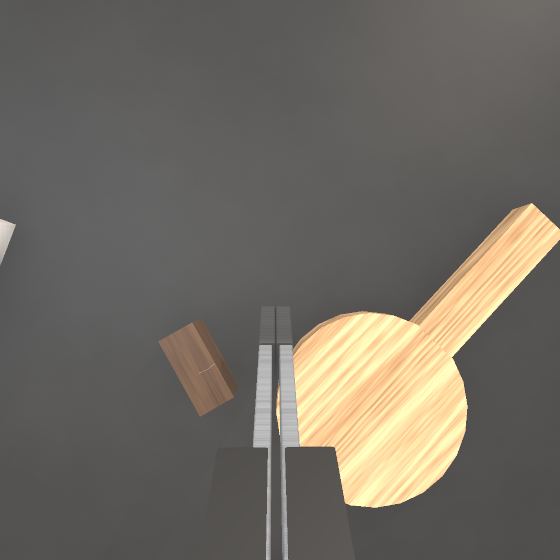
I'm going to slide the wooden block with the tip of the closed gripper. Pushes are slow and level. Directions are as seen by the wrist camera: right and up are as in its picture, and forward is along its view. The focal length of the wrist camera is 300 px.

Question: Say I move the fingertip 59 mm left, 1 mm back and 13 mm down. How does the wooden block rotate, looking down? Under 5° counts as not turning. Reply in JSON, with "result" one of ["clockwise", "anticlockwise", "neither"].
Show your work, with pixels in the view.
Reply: The push goes from (275, 323) to (167, 346).
In the view, it goes mostly left.
The center of mass is at (200, 364).
The push's line passes above the center of mass.
Pushing left, above the center of mass, turns it counterclockwise.
Answer: {"result": "anticlockwise"}
